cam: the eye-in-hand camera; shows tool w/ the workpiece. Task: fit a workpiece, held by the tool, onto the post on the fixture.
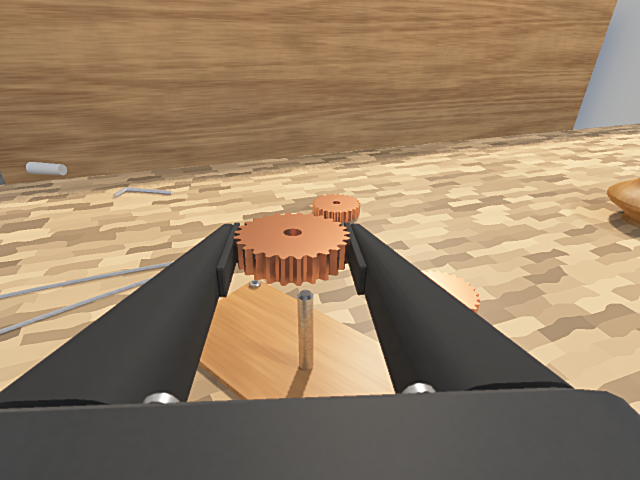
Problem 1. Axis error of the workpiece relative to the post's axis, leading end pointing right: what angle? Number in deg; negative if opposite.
-1

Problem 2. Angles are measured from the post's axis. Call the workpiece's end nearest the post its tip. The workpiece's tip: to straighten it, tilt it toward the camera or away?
Away, by 4°.

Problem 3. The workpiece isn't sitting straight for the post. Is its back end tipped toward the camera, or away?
Away

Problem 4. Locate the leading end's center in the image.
(292, 256)

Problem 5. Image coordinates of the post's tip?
(305, 293)

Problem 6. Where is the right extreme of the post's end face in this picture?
(310, 292)

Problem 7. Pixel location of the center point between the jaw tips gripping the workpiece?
(292, 234)

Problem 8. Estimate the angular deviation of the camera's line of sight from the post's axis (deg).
52 deg

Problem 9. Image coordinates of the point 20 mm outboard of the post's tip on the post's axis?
(304, 249)

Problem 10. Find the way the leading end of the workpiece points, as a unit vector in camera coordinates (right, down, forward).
[-0.03, 0.91, 0.42]

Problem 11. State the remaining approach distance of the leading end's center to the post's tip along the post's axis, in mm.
17.0 mm

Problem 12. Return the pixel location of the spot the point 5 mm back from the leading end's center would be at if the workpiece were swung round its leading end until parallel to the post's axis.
(292, 244)

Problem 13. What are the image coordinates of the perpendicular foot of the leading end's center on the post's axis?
(304, 256)

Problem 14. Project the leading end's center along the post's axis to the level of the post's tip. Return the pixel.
(294, 293)
